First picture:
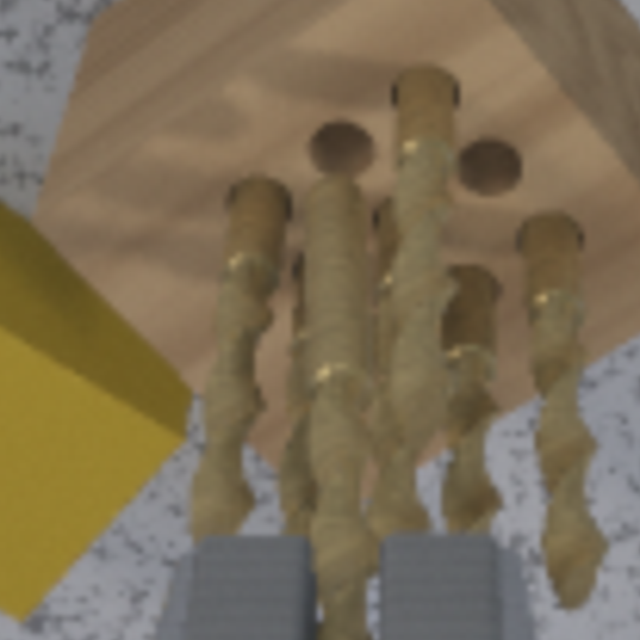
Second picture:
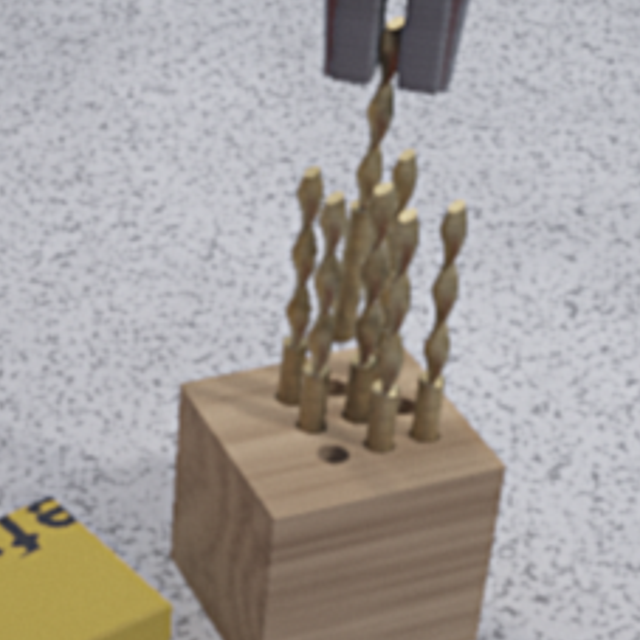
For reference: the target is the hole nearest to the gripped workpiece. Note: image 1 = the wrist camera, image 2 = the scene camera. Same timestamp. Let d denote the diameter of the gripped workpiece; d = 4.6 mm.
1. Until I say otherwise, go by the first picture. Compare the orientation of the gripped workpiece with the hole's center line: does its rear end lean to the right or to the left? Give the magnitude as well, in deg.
Right, 3°
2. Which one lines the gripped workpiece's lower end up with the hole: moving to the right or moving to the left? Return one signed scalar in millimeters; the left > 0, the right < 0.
-0.2
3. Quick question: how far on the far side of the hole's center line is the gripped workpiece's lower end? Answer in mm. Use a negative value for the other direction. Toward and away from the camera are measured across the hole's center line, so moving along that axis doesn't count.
-1.1
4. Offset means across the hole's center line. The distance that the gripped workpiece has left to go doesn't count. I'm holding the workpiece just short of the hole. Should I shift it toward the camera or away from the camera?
I should shift it away from the camera.
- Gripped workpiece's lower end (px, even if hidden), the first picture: (335, 198)
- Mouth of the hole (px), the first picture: (341, 150)
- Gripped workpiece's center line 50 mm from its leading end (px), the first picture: (348, 616)
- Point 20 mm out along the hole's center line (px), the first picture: (332, 280)
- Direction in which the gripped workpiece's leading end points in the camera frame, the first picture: [-0.06, -0.53, 0.84]
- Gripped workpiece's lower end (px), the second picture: (340, 338)
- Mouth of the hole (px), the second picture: (334, 388)
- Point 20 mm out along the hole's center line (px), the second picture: (345, 292)
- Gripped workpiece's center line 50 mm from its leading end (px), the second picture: (385, 79)
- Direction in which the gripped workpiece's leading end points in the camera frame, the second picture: [-0.07, 0.79, 0.61]
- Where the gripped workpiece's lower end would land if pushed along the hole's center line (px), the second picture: (335, 384)
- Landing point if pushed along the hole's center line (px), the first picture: (339, 137)
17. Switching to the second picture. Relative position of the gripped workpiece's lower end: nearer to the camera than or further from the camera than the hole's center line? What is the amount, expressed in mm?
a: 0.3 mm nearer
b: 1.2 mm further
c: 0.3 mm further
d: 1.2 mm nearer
b
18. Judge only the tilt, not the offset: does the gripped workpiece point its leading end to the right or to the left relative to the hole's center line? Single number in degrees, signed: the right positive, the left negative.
-3
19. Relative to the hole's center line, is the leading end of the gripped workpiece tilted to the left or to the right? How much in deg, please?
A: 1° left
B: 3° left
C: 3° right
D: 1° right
B
